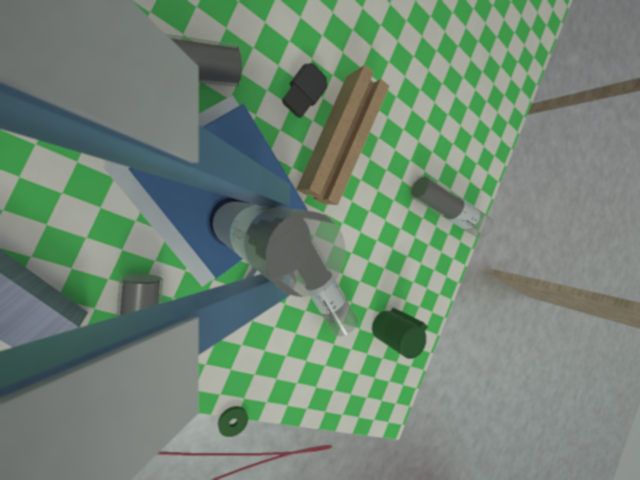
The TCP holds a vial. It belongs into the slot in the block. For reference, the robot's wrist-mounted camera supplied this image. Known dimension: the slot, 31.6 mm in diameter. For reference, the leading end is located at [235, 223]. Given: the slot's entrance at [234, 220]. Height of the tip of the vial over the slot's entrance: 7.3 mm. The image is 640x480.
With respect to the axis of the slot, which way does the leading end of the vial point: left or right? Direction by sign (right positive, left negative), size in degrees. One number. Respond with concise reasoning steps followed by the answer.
Leading end at [235, 223]
50 mm back along its center line: [255, 232]
If it were straight, that would be at [256, 232]
The difference has a component of 0.5 px left
At about 1.93 px/mm, that's 0.5 / 1.93 = 0.3 mm
Its back end leans asin(0.3 / 50) = 0° that way
Answer: 0

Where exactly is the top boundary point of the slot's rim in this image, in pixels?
[233, 197]

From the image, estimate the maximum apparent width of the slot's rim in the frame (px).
48 px

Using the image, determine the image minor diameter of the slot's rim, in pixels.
47 px

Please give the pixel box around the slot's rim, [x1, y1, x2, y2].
[209, 197, 257, 244]

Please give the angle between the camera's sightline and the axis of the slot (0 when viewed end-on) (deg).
12°

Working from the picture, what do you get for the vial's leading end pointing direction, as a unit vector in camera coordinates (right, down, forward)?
[-0.44, -0.13, 0.89]

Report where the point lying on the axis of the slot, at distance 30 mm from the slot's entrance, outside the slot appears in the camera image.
[244, 224]

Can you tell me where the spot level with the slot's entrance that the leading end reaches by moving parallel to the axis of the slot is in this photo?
[233, 222]
